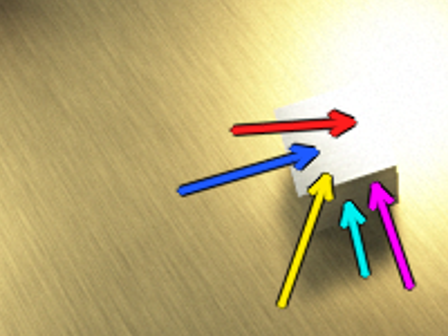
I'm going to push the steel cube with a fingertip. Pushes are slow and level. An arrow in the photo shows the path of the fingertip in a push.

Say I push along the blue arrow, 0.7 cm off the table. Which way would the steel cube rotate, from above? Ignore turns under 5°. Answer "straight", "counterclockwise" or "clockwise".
clockwise
